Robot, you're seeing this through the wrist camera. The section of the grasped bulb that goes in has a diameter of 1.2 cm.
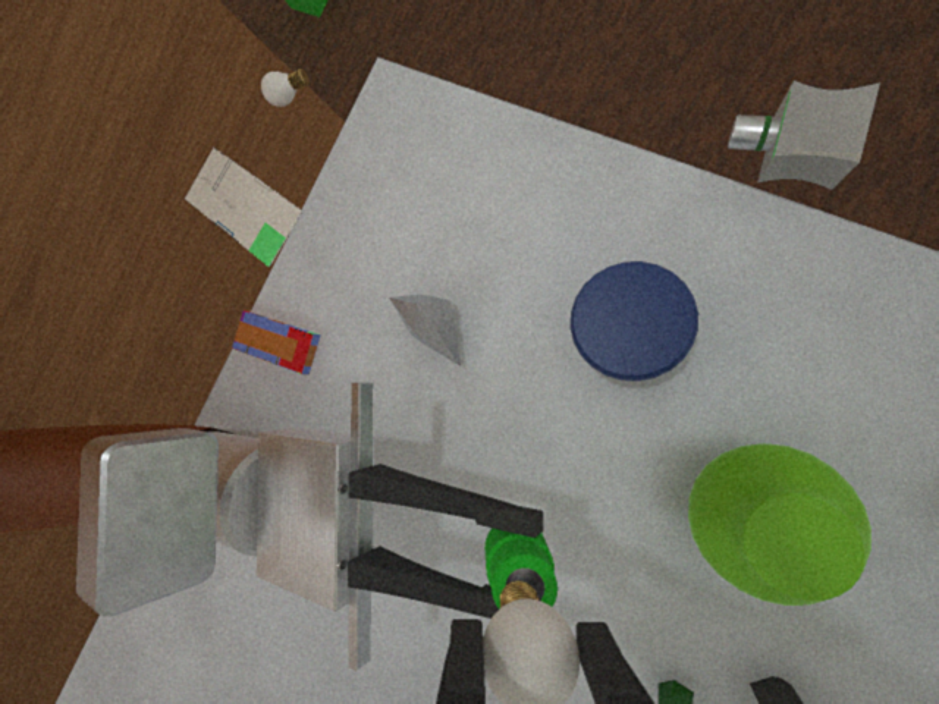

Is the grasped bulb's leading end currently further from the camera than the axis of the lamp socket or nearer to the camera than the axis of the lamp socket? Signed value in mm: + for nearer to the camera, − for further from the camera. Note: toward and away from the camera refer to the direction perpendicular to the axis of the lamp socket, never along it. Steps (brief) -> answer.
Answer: Leading end at [518, 599], lamp socket at [524, 588]
Gap along the axis ≈ 9.2 mm
Pushed straight in, it lands at [515, 584]
Its miss has a component of 5.4 px nearer to the camera
Scale that way ≈ 3.06 px/mm
Offset = 5.4 / 3.06 = 1.8 mm
Answer: 1.8
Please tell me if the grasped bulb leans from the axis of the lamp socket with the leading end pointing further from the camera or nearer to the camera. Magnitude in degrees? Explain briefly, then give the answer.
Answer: Leading end at [518, 599]
30 mm back along its center line: [531, 663]
If it were straight, that would be at [531, 663]
The difference has a component of 0.0 px further from the camera
At about 4.17 px/mm, that's 0.0 / 4.17 = 0.0 mm
Its tail end leans asin(0.0 / 30) = 0° that way
Answer: 0°
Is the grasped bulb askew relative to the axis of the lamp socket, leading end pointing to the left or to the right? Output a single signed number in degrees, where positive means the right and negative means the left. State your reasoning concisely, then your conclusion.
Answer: Leading end at [518, 599]
30 mm back along its center line: [531, 663]
If it were straight, that would be at [531, 663]
The difference has a component of 0.0 px to the left
At about 4.07 px/mm, that's 0.0 / 4.07 = 0.0 mm
Its tail end leans asin(0.0 / 30) = 0° that way
Answer: 0
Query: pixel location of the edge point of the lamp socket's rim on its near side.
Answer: [520, 568]
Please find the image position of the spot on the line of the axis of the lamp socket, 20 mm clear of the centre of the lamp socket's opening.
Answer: [533, 623]
